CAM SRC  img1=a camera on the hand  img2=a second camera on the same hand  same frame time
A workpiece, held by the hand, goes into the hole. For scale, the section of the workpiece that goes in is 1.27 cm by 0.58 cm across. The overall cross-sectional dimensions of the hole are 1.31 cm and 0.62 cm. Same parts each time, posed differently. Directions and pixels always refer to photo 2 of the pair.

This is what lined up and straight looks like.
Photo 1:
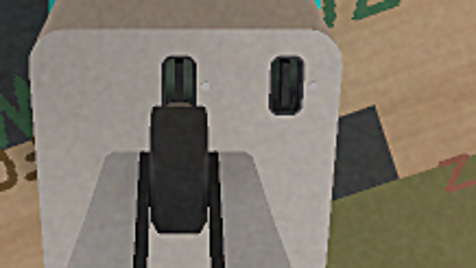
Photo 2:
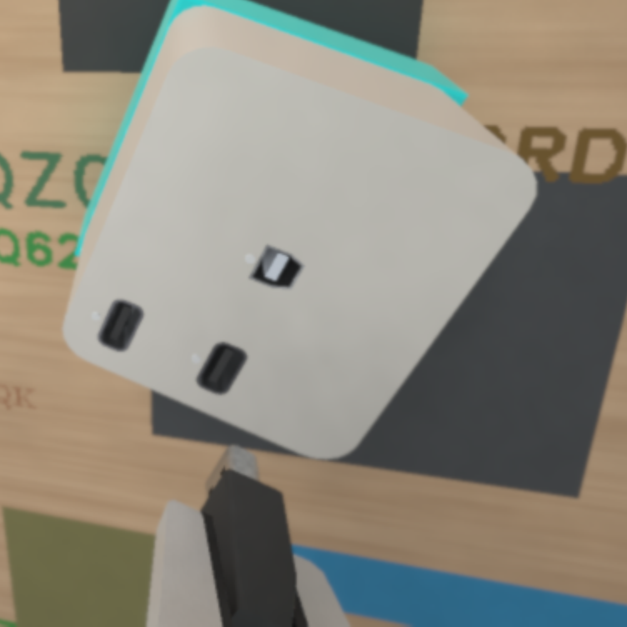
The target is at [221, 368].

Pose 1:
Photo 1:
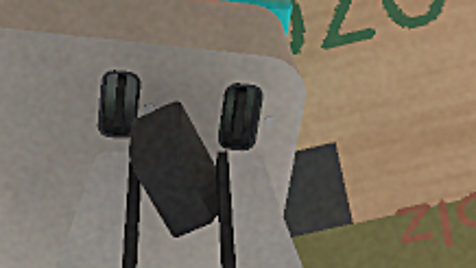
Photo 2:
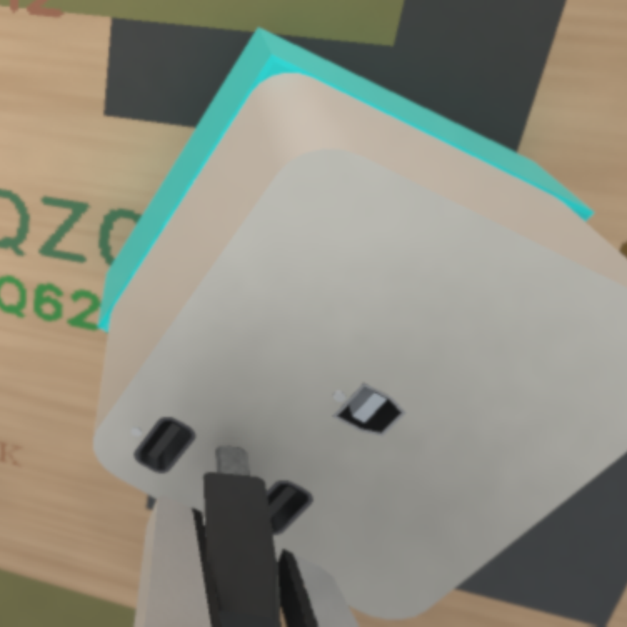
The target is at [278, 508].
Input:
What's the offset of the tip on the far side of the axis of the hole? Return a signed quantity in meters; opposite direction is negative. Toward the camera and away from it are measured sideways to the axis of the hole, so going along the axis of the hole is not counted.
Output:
-0.0099
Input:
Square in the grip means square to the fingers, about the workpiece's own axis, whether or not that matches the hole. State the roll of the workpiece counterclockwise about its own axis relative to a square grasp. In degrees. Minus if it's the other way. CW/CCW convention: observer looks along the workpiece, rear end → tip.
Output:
27
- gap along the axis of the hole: 0.0012 m

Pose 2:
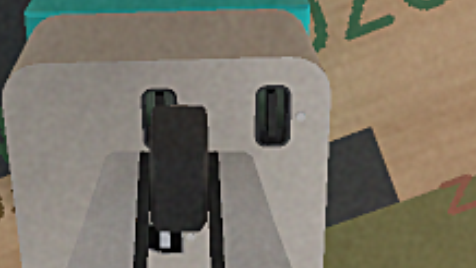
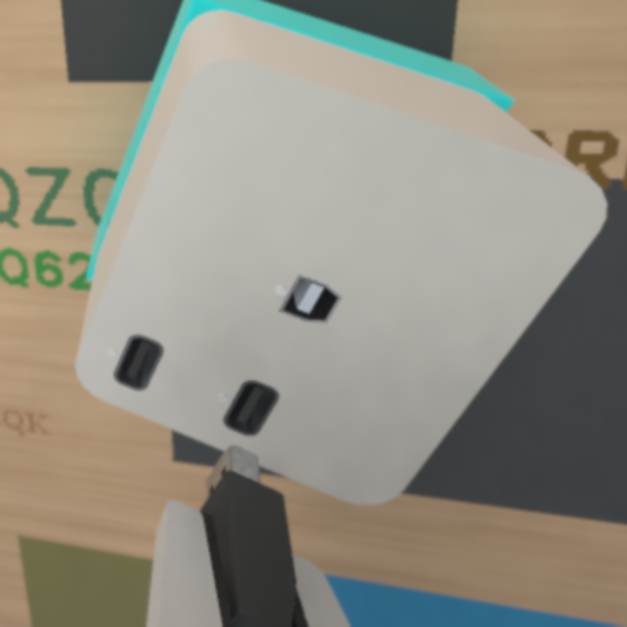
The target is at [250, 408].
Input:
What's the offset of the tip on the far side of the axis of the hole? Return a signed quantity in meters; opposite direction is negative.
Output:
0.0005
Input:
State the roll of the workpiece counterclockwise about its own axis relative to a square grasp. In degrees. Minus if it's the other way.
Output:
0
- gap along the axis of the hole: 0.0121 m

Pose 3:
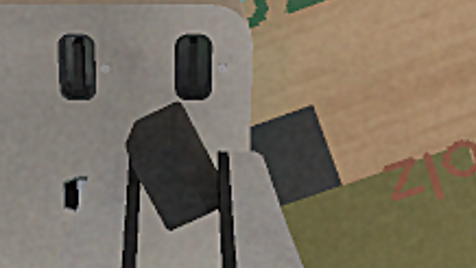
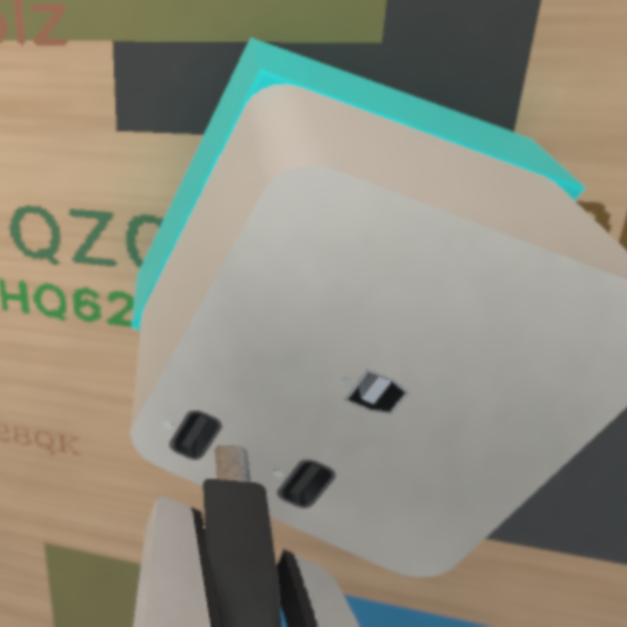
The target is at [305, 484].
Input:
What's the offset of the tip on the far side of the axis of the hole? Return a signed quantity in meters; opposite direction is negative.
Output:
-0.0200
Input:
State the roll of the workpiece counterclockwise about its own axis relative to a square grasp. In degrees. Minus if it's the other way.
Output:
27
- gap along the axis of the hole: 0.0111 m

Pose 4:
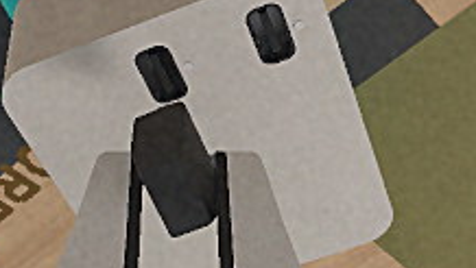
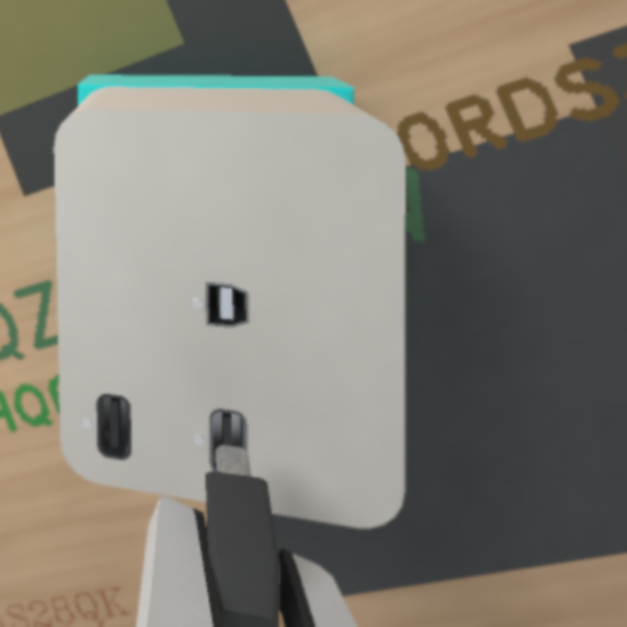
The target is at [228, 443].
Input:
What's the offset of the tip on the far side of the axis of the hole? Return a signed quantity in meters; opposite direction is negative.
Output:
-0.0049
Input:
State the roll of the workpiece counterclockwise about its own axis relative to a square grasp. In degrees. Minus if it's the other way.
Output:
23
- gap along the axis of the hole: 0.0130 m
